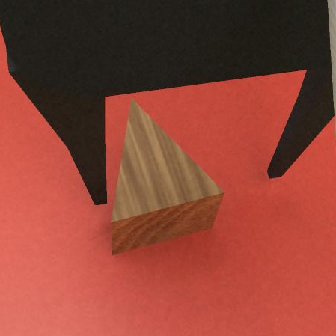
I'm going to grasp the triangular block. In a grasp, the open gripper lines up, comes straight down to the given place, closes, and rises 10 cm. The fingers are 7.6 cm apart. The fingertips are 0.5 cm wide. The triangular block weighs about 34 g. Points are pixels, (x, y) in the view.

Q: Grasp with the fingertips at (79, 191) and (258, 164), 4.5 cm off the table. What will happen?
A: The fingers miss it, and close on air.
